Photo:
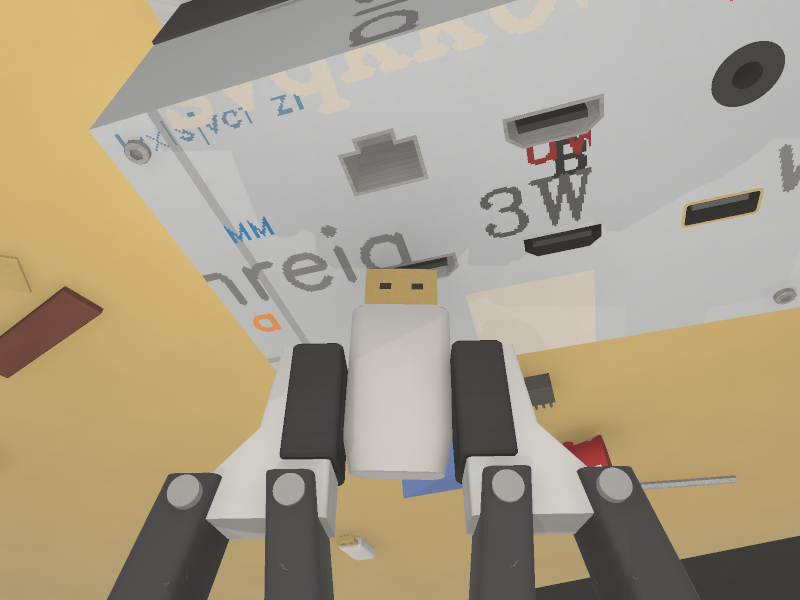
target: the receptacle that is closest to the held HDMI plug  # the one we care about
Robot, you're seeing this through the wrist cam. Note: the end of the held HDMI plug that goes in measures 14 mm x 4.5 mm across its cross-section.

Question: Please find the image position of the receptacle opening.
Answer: [420, 271]

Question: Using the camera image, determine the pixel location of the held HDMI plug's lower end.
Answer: [401, 274]

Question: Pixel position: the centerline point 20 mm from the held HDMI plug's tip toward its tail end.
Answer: [399, 365]

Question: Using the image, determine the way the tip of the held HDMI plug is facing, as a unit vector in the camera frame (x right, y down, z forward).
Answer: [0.03, -0.87, 0.49]

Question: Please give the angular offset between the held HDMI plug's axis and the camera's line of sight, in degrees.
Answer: 57

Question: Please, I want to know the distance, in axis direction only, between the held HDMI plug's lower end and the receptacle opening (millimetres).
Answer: 2.0

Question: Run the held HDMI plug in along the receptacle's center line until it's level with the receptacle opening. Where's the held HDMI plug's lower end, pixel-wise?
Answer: [401, 267]

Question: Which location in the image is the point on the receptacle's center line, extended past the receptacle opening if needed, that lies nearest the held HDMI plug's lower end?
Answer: [421, 277]

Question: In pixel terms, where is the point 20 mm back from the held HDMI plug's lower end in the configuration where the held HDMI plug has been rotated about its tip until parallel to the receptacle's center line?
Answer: [402, 352]

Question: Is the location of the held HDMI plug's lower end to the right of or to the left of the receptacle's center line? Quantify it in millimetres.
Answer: 3.9 mm left

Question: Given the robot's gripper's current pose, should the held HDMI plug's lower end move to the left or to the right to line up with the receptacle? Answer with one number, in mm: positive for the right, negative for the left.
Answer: 3.9

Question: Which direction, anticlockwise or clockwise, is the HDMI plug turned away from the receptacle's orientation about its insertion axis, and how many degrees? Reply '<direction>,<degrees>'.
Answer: clockwise,15

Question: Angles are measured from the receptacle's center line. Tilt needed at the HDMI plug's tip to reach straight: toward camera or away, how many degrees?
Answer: Away, 13°

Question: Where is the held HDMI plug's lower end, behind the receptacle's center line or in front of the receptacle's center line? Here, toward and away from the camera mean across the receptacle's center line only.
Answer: in front

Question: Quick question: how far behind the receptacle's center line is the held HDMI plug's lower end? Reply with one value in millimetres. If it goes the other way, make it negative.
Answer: -1.2
